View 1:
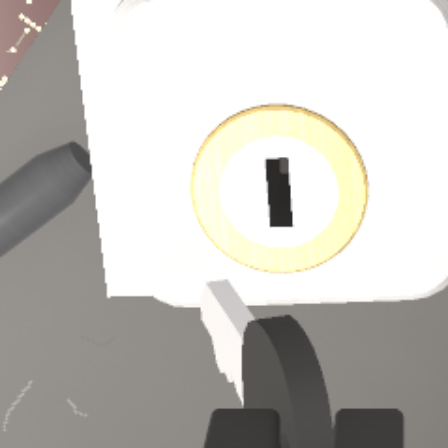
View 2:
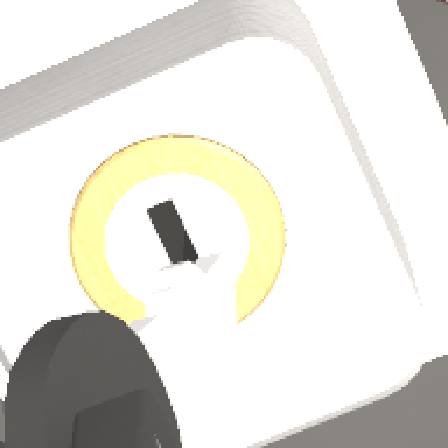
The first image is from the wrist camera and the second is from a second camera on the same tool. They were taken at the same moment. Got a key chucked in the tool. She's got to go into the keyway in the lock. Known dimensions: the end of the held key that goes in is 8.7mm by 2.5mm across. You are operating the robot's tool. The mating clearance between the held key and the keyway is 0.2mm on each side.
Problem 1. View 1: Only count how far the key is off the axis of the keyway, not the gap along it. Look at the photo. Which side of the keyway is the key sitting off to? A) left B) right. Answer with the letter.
A
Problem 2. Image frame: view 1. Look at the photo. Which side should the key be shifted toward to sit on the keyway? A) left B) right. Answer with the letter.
B
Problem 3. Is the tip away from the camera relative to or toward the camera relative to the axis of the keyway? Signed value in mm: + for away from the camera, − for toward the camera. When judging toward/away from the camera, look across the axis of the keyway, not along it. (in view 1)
5.8
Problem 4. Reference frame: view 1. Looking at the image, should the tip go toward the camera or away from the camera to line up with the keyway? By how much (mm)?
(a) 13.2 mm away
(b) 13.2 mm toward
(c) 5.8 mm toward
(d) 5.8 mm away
c
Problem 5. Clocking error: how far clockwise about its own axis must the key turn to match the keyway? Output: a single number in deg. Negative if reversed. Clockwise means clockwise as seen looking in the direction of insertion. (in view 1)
-2
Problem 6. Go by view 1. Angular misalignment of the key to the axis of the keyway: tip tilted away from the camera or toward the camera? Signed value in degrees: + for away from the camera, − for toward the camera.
6
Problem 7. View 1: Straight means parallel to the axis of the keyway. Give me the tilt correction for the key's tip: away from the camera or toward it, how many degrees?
Toward the camera, 6°
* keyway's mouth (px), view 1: (279, 192)
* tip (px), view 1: (211, 307)
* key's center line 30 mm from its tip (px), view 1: (287, 424)
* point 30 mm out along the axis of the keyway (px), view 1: (260, 290)
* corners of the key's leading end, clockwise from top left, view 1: (200, 297), (222, 294), (223, 316), (201, 319)
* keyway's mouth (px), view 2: (176, 242)
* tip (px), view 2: (216, 267)
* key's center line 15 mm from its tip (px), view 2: (161, 351)
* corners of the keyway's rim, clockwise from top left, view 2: (145, 209), (171, 198), (208, 275), (182, 286)
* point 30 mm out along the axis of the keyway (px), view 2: (172, 358)
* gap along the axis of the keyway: 24.3 mm
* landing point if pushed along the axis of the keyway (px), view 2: (215, 182)
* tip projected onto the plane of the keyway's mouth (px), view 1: (232, 226)
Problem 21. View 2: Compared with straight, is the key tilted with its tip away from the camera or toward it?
It's tilted with its tip toward the camera.
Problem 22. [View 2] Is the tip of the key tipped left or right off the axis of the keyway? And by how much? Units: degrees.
right, 18 degrees
